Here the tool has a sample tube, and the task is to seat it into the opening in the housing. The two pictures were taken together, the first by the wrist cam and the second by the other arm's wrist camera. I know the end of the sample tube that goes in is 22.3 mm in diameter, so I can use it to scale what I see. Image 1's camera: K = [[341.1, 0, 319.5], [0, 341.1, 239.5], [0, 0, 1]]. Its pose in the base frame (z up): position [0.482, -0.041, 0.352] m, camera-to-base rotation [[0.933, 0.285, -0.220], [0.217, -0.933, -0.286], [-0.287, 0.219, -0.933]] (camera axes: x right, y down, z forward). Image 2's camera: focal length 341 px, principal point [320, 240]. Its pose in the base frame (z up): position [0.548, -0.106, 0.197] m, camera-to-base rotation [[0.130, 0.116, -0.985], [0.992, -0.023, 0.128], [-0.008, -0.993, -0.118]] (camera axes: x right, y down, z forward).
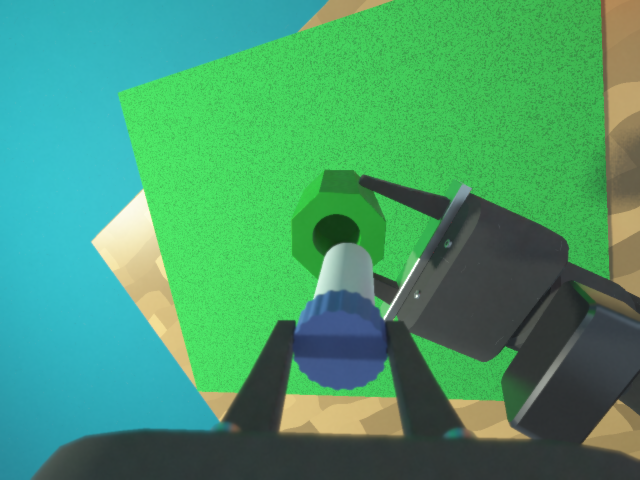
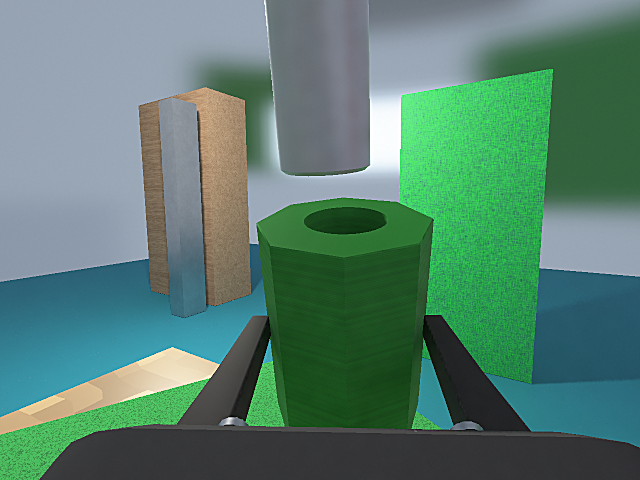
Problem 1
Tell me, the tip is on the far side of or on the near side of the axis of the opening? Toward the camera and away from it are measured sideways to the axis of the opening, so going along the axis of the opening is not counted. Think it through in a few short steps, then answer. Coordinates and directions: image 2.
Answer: Image 2: tip at [325, 170], opening at [345, 219]
Image 1: tip at [347, 264], opening at [336, 237]
Let g be the gap along the axis, d the offset away from image 2's camera, and s the offset to the right in image 2
s ≈ -5.0 mm
In image 2 it looks 12.3 mm out along the axis: 0.95 g + 0.32 d + 0.01 s = 12.3
In image 1 it looks 5.5 mm across the axis (right is positive): -0.93 d + 0.37 s = 5.5
Solving: g = 15.7 mm, d = -7.9 mm
Answer: Near side
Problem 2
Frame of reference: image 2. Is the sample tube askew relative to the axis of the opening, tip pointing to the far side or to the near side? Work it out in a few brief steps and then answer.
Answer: If it were straight, the sample tube would be seen about 79° from end-on
It's seen about 83° from end-on
Its back end leans 83 - 79 = 4° to the far side, so its tip points to the near side
Answer: Near side
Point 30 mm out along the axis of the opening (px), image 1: [335, 262]
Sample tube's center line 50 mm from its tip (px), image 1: [341, 327]
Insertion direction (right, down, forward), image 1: [0.05, -0.35, 0.94]
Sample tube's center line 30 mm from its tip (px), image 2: [318, 33]
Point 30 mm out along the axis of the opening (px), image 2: [343, 107]
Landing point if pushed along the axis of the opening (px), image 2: [327, 229]
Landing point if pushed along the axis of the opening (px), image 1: [347, 251]
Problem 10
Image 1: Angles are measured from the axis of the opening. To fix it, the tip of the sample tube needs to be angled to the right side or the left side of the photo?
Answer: It needs to be angled to the left side.
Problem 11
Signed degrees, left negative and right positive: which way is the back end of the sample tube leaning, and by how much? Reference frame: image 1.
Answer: -4°
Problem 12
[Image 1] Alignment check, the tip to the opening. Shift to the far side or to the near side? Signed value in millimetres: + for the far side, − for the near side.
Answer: -7.8
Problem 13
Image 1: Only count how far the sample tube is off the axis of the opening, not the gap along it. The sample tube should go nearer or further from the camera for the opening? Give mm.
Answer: Nearer, 7.8 mm.
